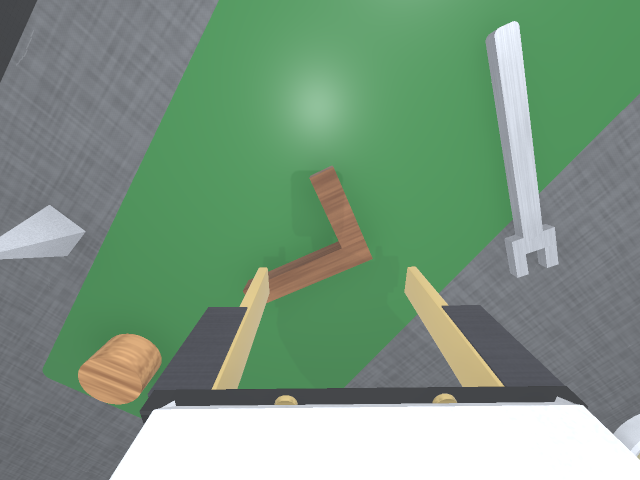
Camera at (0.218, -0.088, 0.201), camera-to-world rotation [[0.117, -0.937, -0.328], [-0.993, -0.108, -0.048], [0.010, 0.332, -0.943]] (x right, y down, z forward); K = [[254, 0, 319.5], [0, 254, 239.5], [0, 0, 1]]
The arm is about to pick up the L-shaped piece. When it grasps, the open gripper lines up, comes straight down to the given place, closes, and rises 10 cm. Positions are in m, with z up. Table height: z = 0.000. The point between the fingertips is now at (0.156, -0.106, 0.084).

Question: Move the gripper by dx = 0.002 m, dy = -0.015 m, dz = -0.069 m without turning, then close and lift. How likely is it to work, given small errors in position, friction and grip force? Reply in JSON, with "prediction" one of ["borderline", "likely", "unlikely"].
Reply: {"prediction": "borderline"}
